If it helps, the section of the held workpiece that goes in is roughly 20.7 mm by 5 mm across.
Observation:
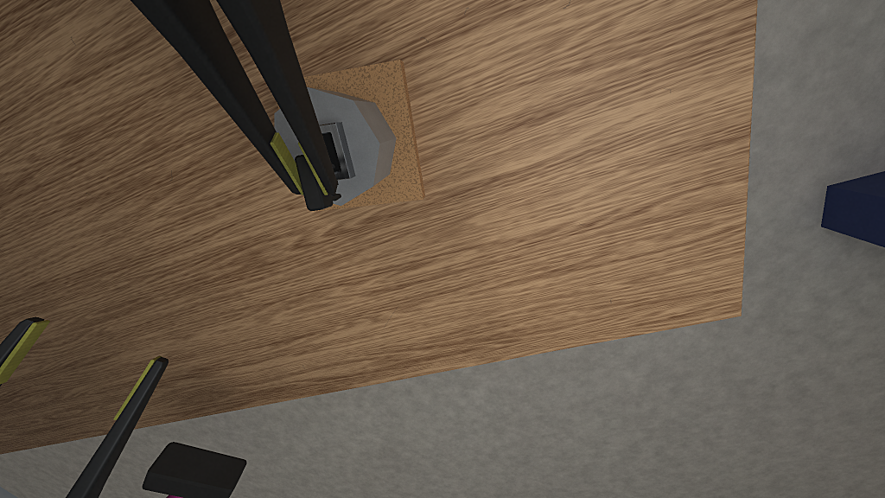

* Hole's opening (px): (331, 153)
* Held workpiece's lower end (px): (333, 181)
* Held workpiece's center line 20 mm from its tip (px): (322, 182)
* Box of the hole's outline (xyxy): [320, 131, 342, 173]
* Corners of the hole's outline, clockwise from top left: (320, 133), (331, 131), (342, 172), (332, 173)
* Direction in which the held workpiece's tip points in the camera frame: [-0.08, -0.24, 0.97]
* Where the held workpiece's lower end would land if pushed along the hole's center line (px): (335, 180)
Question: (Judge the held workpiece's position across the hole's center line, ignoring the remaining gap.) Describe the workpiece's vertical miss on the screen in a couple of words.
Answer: Too far down
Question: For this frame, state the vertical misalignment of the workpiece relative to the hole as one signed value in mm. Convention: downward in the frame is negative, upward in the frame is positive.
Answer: -14.4 mm
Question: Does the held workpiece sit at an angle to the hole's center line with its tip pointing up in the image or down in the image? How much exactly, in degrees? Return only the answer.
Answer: 7 degrees down
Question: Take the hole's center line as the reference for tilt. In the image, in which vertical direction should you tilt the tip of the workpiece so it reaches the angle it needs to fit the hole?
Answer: Up
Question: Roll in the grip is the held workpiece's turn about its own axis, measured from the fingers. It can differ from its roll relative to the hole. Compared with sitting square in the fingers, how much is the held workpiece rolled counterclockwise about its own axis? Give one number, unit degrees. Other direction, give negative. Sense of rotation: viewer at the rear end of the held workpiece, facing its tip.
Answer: +8
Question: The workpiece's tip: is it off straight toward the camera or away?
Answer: Away, by 13°.
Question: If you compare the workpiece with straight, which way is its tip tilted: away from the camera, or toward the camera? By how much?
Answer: Away from the camera, 13 degrees
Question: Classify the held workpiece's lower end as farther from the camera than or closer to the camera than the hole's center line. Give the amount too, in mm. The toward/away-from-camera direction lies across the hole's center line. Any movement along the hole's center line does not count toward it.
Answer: 5.4 mm farther
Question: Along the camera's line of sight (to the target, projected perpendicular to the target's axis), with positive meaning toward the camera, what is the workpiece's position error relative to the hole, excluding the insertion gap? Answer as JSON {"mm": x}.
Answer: {"mm": -5.4}
